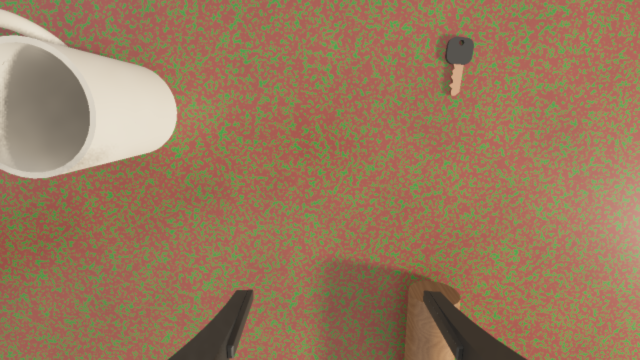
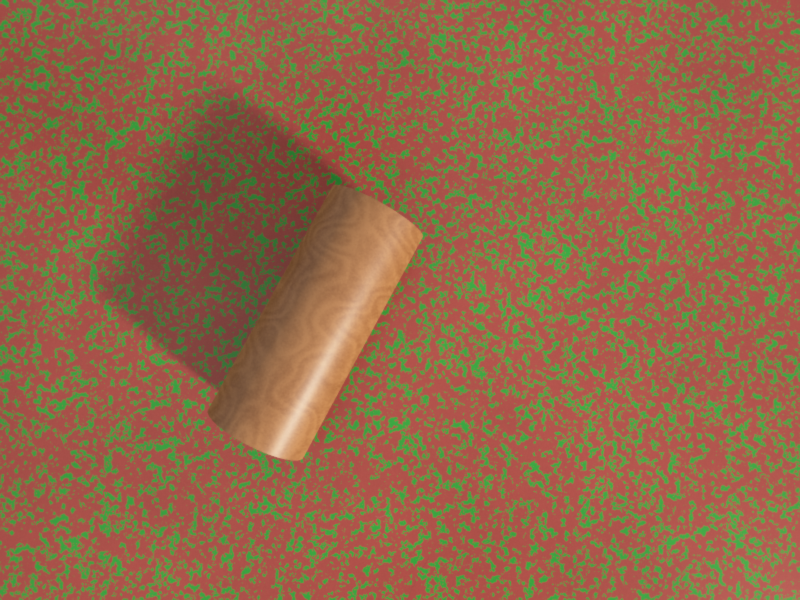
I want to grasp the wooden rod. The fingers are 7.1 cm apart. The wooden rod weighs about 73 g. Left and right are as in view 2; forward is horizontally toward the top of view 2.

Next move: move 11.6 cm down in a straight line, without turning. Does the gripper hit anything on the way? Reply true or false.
false
